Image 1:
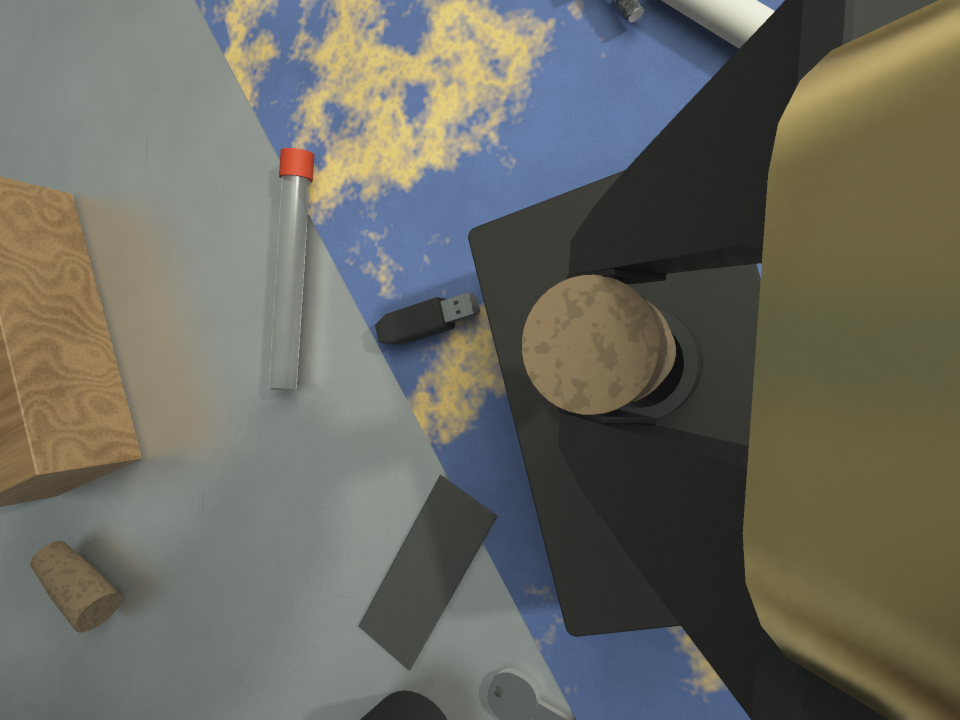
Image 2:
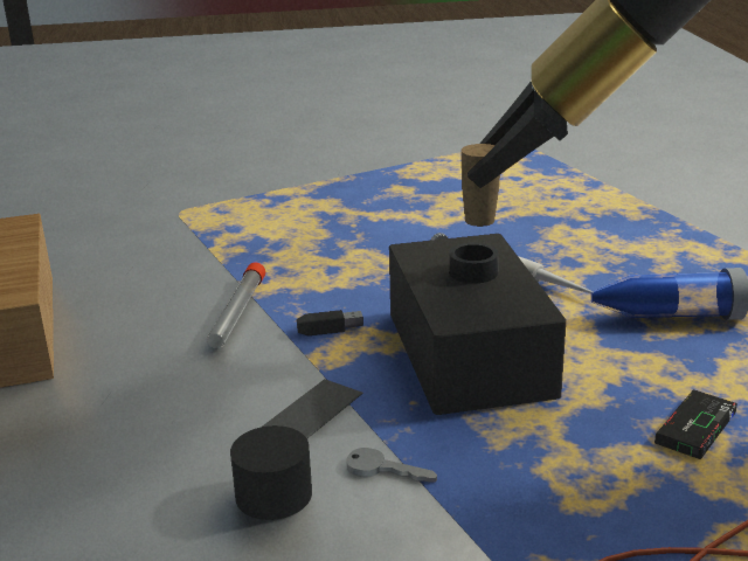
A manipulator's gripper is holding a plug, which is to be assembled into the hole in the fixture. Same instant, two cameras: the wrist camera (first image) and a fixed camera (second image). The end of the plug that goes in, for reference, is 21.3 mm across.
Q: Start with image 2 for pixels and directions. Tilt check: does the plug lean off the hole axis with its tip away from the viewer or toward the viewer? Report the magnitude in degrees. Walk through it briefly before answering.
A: If it were straight, the plug would be seen about 67° from end-on
It's seen about 68° from end-on
Its tail end leans 68 - 67 = 1° away from the viewer, so its tip points toward the viewer
Answer: toward, 1°
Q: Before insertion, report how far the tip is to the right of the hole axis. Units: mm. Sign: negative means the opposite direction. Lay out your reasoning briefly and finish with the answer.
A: Tip at (479, 220), hole at (473, 252)
Gap along the axis ≈ 19.0 mm
Pushed straight in, it lands at (479, 250)
Its miss has a component of 5.2 px to the right
Scale that way ≈ 1.73 px/mm
Offset = 5.2 / 1.73 = 3.0 mm
Answer: 3.0
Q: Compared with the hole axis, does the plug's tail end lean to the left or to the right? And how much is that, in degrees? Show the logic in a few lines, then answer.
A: Tip at (479, 220)
30 mm back along its center line: (480, 171)
If it were straight, that would be at (480, 171)
The difference has a component of 0.0 px to the right
At about 1.79 px/mm, that's 0.0 / 1.79 = 0.0 mm
Its tail end leans asin(0.0 / 30) = 0° that way
Answer: 0°
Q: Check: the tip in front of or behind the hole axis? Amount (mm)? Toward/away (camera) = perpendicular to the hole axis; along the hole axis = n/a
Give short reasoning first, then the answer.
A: Tip at (479, 220), hole at (473, 252)
Gap along the axis ≈ 19.0 mm
Pushed straight in, it lands at (479, 250)
Its miss has a component of 2.0 px away from the viewer
Scale that way ≈ 0.72 px/mm
Offset = 2.0 / 0.72 = 2.8 mm
Answer: behind, 2.8 mm
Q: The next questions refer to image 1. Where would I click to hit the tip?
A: (635, 351)
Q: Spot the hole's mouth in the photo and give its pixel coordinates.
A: (637, 362)
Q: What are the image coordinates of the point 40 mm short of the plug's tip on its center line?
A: (591, 345)
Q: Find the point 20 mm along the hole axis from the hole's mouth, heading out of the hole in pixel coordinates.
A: (620, 363)
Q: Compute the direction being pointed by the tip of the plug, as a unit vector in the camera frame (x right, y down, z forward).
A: [0.40, 0.01, 0.92]
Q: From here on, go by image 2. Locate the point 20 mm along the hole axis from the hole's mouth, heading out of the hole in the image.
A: (474, 221)
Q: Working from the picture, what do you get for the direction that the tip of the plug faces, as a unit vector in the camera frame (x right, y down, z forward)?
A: [0.03, 0.90, 0.43]
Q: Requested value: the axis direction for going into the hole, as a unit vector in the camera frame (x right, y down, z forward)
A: [0.03, 0.89, 0.45]
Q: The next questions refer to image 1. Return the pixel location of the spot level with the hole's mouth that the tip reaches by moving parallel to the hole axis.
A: (649, 352)
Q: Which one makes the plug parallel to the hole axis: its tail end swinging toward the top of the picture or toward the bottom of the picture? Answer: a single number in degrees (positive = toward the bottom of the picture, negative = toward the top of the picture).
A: 1
